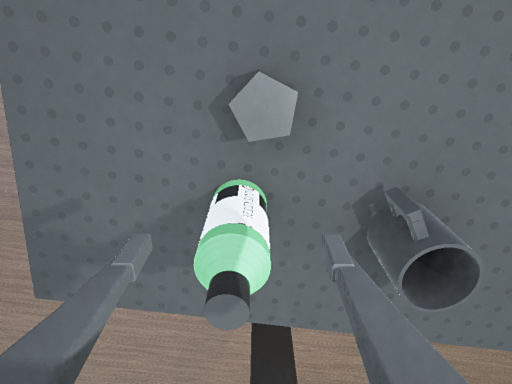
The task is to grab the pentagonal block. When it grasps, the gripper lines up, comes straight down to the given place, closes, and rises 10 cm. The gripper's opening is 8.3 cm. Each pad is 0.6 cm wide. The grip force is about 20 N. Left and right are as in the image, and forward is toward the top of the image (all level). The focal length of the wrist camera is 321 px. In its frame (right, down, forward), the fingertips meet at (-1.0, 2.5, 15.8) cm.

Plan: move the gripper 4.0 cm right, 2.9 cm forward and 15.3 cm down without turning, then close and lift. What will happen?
A finger hits the pentagonal block on the way in.

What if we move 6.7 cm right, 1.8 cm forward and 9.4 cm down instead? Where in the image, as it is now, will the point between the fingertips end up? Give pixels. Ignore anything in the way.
(334, 153)

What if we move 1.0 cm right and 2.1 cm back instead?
(256, 276)

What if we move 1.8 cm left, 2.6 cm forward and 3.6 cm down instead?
(206, 168)

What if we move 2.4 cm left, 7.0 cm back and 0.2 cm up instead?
(197, 348)
